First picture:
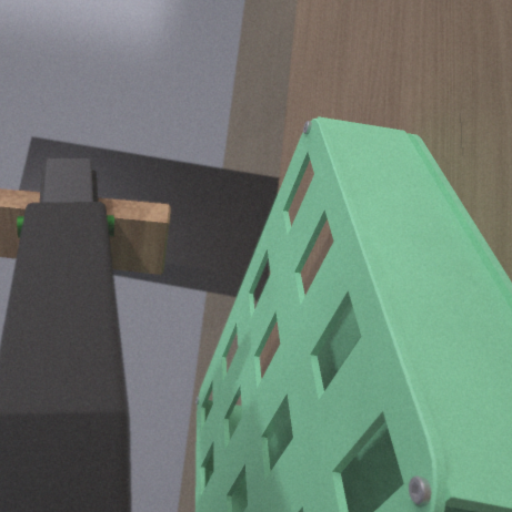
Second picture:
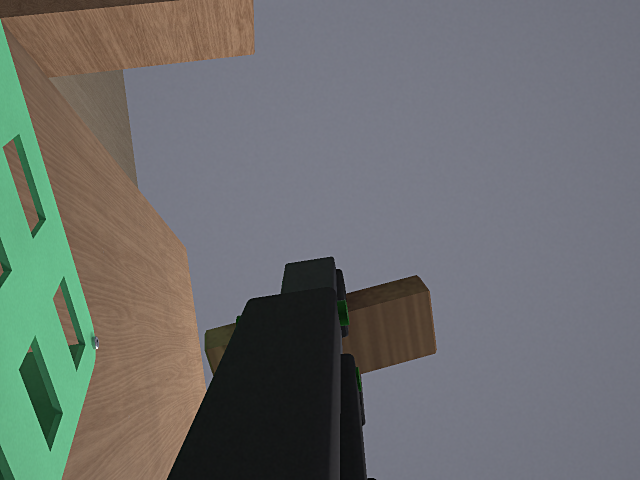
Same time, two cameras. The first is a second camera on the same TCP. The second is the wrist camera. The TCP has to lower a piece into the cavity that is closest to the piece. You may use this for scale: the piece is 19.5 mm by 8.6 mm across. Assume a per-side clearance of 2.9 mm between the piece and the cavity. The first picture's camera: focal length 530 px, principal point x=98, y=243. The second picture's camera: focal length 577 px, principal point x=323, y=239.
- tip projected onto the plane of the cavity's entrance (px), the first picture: x=314, y=266
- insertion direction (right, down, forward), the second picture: [-0.98, 0.16, -0.13]
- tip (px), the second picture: x=214, y=371
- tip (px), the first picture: x=167, y=240
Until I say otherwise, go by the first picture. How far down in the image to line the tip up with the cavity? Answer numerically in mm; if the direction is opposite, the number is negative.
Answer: -2.2
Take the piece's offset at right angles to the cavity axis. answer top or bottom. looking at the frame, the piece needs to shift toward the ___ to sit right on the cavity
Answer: top
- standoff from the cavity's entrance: 42.5 mm
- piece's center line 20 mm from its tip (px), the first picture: x=98, y=233
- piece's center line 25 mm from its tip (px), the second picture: x=310, y=345
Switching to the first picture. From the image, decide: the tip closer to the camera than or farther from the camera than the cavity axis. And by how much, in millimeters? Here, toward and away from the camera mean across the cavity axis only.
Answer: 3.1 mm closer
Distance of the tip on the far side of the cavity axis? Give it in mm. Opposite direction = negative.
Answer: -3.1
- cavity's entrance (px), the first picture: x=312, y=258
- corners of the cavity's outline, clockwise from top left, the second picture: x=35, y=335, x=63, y=413, x=50, y=452, x=18, y=369
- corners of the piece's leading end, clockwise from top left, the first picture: x=170, y=207, x=169, y=223, x=163, y=271, x=165, y=255
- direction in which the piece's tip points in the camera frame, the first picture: [0.99, 0.10, -0.12]
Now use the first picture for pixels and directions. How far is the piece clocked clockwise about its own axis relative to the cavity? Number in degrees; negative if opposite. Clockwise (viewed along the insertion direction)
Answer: 0
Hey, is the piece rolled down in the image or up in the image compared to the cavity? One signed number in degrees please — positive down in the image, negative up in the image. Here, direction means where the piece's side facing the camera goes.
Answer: 0
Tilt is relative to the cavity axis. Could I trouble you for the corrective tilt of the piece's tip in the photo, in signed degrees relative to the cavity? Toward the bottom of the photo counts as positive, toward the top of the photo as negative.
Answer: +4°
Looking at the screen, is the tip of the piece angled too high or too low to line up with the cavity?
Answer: Too high
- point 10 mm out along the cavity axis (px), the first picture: x=278, y=252
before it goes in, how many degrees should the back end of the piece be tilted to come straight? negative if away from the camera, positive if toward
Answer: +4°
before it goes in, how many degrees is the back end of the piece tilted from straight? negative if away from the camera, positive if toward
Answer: -4°
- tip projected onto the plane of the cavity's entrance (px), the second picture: x=39, y=403
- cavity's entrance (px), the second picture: x=42, y=393
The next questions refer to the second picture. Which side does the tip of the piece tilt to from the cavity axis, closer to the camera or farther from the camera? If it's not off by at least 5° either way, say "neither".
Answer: neither
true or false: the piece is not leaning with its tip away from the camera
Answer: false
